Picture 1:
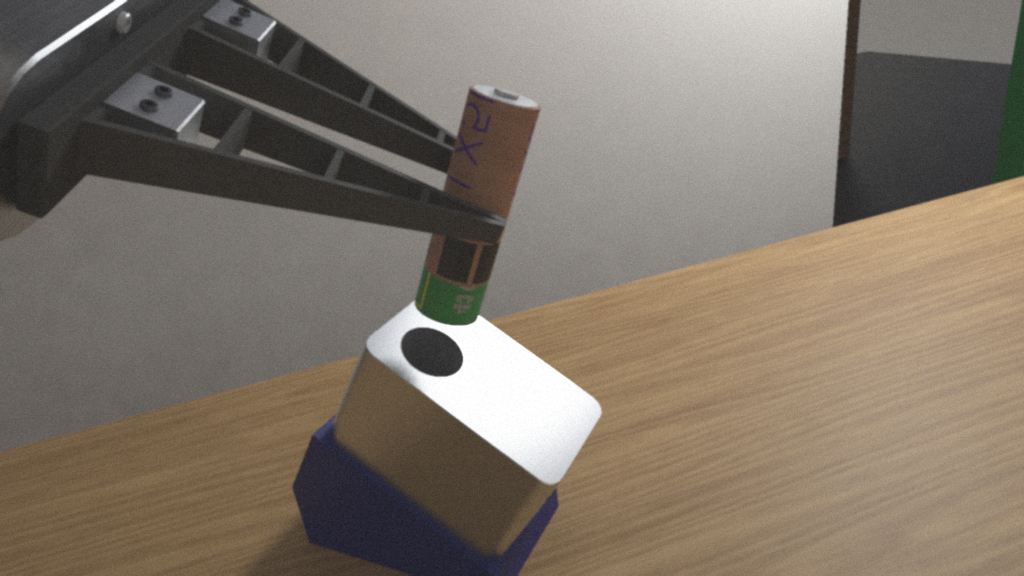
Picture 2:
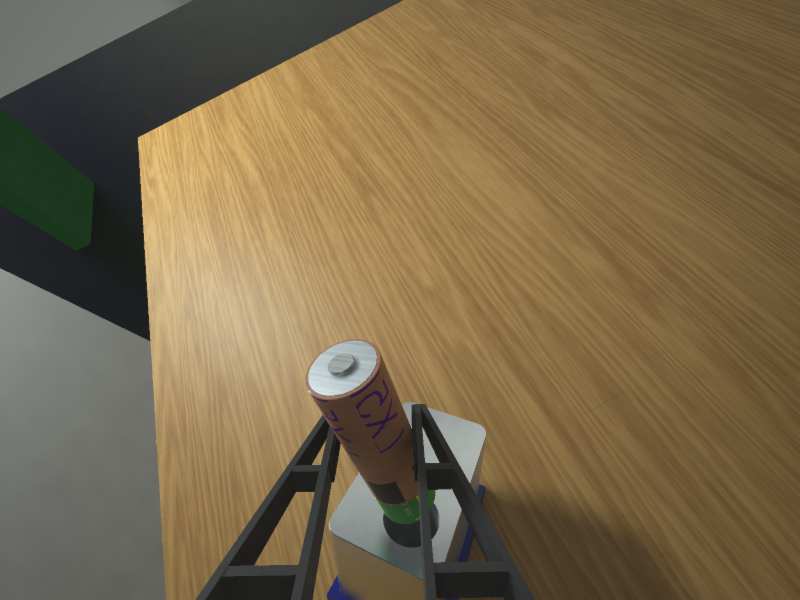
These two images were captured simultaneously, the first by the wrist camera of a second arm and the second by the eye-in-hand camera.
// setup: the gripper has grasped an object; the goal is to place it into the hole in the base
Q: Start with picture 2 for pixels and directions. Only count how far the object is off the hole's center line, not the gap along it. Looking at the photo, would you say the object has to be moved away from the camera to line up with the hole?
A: Yes
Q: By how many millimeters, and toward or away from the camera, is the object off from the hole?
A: 1.8 mm toward the camera.
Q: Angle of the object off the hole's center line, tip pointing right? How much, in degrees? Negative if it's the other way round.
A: 14.3
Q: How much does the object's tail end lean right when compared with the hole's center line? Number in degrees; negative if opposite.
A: -14.3
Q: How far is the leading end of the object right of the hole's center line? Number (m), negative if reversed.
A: -0.0014
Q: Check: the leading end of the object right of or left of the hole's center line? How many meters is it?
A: 0.0014 m left
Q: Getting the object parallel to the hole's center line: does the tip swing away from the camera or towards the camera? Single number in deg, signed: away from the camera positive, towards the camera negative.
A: -7.8
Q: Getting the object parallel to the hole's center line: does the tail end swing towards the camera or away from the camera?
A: Away
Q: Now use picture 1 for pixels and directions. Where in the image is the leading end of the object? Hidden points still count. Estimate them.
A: [446, 310]
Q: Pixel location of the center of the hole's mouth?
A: [432, 351]
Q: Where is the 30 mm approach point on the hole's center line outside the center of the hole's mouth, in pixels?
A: [464, 288]
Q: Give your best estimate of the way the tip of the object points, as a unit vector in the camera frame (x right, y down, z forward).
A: [-0.27, 0.87, 0.41]
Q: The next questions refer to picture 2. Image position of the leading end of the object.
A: [407, 494]
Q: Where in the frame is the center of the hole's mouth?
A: [411, 517]
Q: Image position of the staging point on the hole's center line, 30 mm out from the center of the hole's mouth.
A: [412, 468]
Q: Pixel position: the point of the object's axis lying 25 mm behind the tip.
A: [389, 457]
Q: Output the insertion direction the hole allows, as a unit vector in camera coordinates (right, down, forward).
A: [0.01, 0.87, 0.49]
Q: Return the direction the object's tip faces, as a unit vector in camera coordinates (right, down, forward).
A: [0.26, 0.78, 0.57]
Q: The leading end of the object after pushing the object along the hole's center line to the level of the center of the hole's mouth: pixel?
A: [407, 522]
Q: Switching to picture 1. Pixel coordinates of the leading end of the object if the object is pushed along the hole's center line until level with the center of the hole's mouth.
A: [428, 346]
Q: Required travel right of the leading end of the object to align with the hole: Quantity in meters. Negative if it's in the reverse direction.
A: 0.0020
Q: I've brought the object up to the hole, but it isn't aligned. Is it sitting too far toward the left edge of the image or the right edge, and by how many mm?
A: The left edge, 2.0 mm
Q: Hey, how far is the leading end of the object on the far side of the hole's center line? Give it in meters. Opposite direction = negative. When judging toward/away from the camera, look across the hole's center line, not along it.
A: 0.0011
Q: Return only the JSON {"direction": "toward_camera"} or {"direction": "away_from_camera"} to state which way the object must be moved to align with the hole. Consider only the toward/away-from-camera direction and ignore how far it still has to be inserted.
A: {"direction": "toward_camera"}
